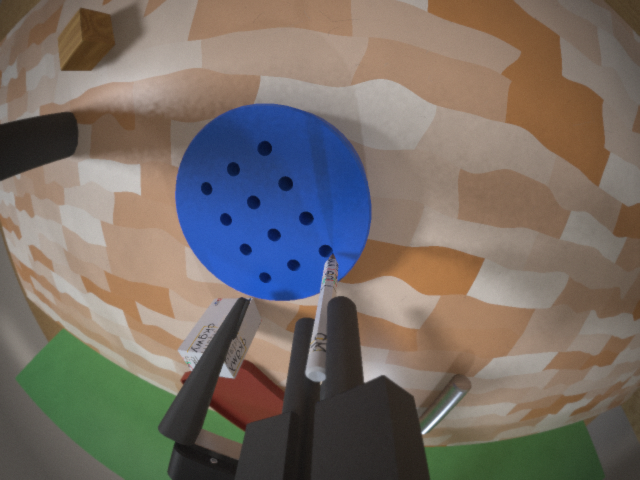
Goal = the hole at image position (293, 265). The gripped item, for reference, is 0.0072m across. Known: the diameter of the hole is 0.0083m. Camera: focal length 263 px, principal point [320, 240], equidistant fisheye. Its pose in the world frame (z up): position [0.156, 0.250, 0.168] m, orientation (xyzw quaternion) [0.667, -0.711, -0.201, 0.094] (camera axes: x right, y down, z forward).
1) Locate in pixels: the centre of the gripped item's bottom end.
[333, 253]
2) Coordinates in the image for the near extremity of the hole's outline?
[295, 259]
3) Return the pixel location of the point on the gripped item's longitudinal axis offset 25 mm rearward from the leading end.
[330, 275]
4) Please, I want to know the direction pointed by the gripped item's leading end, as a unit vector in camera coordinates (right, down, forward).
[0.10, -0.38, 0.92]
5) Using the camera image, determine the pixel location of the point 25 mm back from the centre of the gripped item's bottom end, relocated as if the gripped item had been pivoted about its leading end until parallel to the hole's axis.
[328, 277]
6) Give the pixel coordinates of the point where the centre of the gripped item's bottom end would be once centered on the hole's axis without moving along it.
[293, 266]
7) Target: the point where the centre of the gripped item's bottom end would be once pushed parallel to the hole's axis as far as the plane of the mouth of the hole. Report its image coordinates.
[333, 252]
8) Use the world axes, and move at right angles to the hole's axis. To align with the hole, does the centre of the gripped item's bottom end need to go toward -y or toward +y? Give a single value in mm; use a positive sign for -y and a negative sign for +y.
-24.5
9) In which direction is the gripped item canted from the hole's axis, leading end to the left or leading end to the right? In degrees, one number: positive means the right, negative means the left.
-1
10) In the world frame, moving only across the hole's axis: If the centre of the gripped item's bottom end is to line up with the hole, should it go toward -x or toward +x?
-x
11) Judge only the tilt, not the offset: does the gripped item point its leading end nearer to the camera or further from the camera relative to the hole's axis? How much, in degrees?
3 deg further
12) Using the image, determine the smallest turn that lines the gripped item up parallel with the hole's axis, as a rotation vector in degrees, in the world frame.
[-2, -2, 0]
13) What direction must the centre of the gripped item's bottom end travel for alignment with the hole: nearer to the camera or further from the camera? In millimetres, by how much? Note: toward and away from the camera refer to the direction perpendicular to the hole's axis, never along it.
16.8 mm further
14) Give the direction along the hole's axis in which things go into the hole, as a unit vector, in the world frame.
[0.00, 0.00, -1.00]
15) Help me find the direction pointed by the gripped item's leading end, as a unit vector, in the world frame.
[-0.04, 0.04, -1.00]
